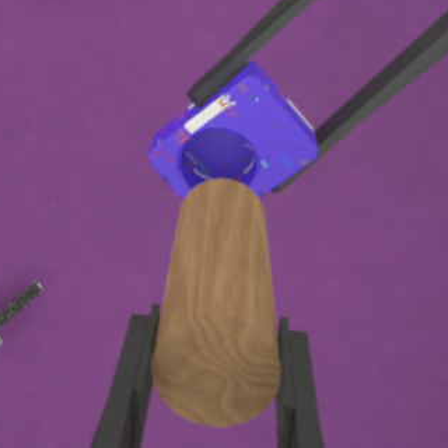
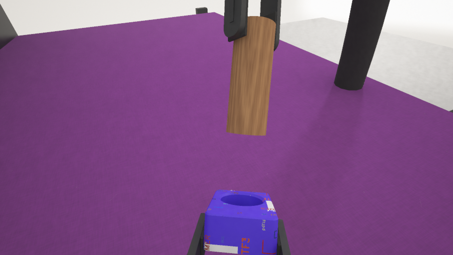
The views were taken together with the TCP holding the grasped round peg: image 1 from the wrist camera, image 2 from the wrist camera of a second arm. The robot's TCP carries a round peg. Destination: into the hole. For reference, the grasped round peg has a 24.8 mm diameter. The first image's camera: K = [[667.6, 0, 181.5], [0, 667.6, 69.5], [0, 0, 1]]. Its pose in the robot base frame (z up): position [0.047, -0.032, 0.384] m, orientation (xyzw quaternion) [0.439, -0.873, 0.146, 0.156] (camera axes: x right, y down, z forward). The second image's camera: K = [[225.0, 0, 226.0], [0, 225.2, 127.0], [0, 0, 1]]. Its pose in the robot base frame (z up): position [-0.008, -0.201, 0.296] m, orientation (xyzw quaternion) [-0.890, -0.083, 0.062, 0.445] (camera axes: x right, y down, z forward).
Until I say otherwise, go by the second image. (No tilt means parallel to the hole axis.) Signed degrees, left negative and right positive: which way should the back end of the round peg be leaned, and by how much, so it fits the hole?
-2°
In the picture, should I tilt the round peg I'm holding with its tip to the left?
No
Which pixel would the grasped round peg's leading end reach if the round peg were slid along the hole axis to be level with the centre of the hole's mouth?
(242, 200)
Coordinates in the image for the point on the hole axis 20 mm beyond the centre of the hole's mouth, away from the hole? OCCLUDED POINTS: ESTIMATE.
(243, 167)
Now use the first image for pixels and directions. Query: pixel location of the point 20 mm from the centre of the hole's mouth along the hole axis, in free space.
(214, 193)
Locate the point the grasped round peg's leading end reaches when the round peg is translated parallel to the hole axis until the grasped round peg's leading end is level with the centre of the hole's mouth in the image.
(227, 157)
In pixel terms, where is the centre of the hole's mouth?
(217, 166)
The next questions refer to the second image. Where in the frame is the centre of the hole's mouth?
(241, 198)
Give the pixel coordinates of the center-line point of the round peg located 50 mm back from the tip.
(252, 52)
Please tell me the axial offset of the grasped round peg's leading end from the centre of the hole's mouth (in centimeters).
4.19 cm
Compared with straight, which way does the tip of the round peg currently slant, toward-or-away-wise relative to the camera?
Away from the camera
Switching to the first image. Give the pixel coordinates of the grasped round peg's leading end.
(222, 218)
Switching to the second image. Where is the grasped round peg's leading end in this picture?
(245, 133)
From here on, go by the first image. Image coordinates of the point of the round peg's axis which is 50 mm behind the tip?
(217, 321)
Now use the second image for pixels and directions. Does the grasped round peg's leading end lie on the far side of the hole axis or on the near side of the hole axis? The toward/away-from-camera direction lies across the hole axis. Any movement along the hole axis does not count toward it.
near side
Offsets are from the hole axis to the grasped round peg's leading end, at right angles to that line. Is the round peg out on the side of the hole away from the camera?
No
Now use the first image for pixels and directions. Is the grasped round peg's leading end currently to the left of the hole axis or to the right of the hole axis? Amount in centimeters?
right, 0.30 cm
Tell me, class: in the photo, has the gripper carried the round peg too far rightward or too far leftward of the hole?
It has carried it too far rightward.
